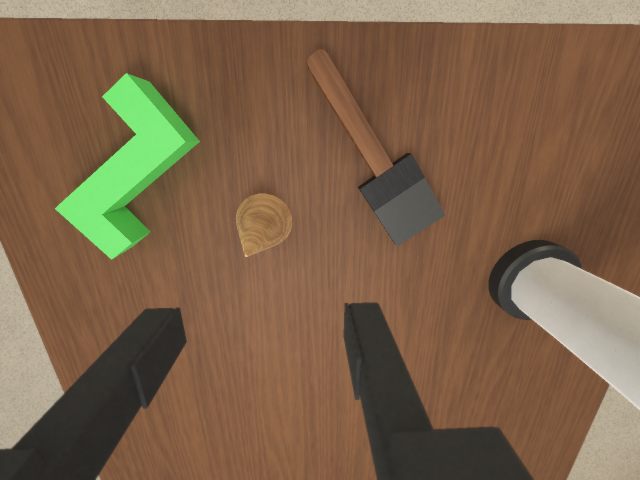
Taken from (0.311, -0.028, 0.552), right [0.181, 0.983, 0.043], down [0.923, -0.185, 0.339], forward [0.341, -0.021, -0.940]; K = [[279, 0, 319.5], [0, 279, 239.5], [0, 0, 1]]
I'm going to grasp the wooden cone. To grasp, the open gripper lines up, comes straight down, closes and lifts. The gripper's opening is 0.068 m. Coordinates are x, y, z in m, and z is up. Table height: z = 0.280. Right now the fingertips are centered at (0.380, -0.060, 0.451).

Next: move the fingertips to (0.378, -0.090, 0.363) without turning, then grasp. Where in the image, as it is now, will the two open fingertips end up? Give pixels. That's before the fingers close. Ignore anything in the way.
(193, 253) and (288, 251)

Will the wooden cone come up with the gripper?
Yes.
